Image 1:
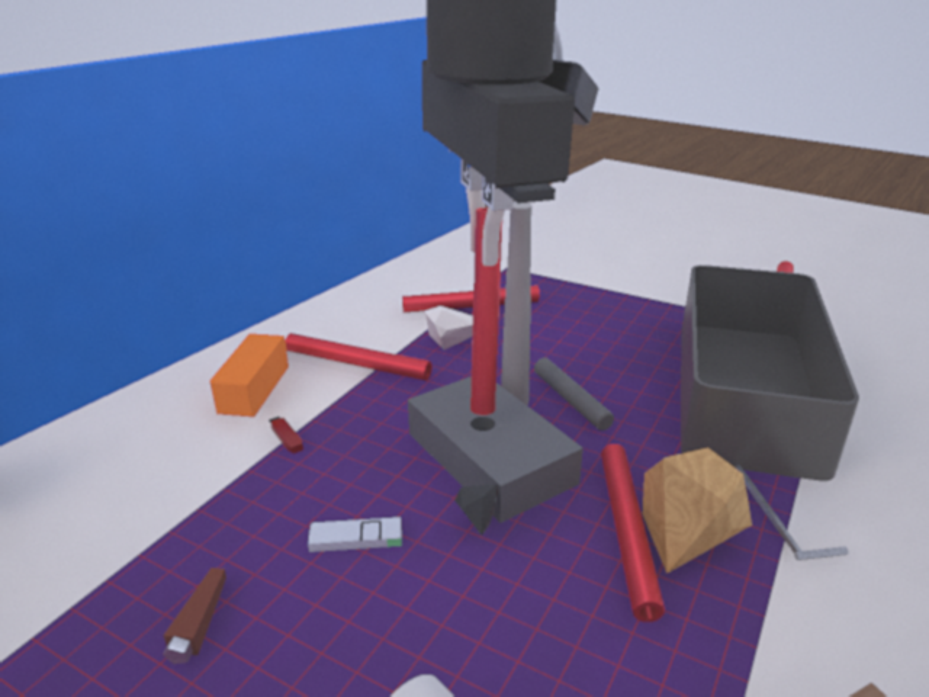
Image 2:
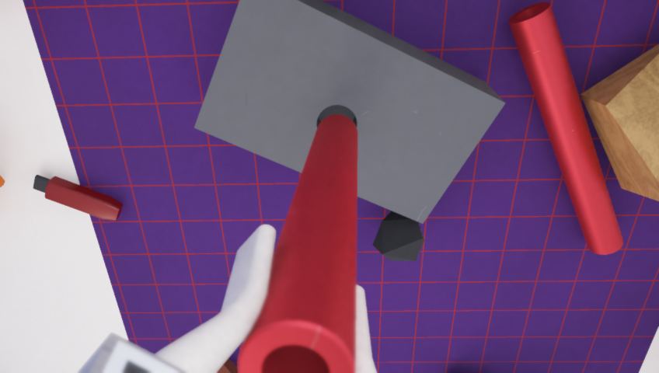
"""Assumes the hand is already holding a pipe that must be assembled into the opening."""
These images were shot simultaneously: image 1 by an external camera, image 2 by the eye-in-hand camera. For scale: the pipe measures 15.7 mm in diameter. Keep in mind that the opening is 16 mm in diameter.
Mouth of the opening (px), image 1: (482, 423)
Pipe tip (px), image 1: (482, 409)
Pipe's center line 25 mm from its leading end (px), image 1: (484, 372)
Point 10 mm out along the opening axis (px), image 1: (482, 410)
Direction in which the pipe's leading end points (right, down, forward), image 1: [-0.02, 0.93, 0.36]
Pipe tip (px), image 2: (336, 134)
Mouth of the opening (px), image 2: (336, 124)
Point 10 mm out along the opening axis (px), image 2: (337, 134)
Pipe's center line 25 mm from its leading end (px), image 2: (333, 153)
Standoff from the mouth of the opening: 10.8 mm
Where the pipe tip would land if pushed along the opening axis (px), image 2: (336, 124)
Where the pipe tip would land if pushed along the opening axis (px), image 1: (482, 423)
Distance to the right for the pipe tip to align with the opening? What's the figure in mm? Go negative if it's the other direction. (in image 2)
0.1
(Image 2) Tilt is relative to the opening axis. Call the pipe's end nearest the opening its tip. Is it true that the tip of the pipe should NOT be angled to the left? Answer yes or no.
no
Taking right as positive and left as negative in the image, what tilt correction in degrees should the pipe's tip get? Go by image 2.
-3°
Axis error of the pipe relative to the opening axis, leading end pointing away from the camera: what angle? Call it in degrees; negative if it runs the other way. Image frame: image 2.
8
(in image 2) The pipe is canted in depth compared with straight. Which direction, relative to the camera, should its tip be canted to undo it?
Toward the camera
